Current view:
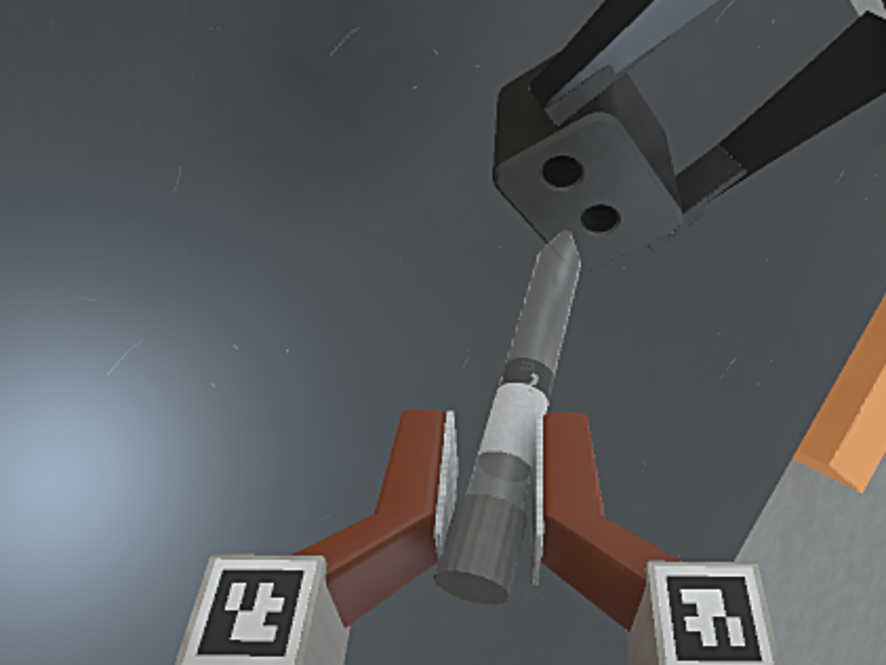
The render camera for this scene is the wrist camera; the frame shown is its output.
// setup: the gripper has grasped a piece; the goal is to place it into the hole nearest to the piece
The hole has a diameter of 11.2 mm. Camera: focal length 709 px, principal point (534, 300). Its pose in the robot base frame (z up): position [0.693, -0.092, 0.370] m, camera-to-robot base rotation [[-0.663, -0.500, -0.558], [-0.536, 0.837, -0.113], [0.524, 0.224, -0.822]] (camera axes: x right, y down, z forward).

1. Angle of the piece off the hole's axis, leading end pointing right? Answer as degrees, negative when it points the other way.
+11.8
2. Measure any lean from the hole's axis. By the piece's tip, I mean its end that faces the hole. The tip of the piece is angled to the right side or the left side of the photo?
It is angled to the right side.
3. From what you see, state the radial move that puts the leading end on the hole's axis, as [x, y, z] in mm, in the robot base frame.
[-3.0, 2.2, -2.1]
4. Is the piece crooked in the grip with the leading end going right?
Yes
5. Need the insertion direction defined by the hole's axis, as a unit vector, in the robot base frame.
[0.00, -0.70, -0.71]
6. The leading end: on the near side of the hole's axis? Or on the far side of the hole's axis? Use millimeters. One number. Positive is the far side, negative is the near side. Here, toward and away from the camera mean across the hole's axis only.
-4
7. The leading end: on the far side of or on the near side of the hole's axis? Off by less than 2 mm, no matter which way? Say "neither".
Near side
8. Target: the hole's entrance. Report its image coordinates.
(561, 173)
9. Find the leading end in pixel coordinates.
(566, 234)
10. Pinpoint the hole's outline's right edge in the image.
(581, 172)
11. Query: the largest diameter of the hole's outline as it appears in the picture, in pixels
39 px
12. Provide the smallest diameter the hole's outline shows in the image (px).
31 px
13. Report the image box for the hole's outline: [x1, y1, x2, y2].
[542, 157, 581, 189]
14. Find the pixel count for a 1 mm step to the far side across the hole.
2.8
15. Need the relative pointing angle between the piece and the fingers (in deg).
12.1 degrees
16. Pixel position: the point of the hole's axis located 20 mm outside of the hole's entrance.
(563, 221)
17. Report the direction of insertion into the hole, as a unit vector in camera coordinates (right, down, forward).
[0.00, -0.75, 0.67]
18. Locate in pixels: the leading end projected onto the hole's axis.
(564, 246)
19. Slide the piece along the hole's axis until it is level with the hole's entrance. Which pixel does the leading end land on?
(563, 161)
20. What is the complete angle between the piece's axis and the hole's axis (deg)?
11.9 degrees
